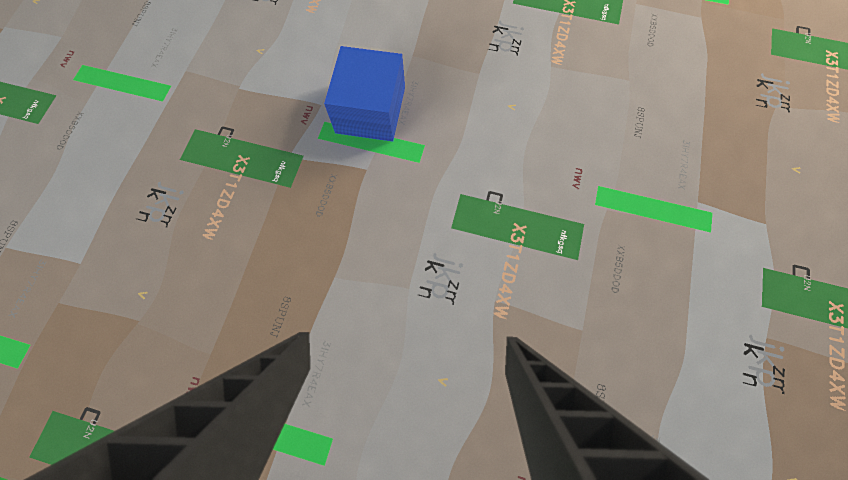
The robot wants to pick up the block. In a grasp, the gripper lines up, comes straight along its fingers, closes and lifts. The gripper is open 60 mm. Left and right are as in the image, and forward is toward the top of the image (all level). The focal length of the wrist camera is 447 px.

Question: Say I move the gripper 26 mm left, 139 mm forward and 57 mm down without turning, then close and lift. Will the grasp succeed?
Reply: Yes

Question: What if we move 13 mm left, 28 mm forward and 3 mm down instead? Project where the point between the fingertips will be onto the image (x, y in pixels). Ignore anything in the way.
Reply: (369, 268)

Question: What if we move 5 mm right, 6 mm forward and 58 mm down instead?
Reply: (425, 350)

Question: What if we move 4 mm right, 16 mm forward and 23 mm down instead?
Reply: (422, 313)

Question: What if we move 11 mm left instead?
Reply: (370, 352)
